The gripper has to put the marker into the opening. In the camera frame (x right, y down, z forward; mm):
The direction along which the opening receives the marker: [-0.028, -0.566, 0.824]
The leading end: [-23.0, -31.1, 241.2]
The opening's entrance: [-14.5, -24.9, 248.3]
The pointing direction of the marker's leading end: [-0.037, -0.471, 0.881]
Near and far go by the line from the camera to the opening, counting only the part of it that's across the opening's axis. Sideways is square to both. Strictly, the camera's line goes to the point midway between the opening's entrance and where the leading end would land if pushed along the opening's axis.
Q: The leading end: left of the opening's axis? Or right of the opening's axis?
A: Left

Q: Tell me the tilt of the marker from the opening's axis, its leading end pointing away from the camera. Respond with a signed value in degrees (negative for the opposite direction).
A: +6

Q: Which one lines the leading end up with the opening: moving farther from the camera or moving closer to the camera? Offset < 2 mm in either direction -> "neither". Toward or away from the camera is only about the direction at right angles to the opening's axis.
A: Farther
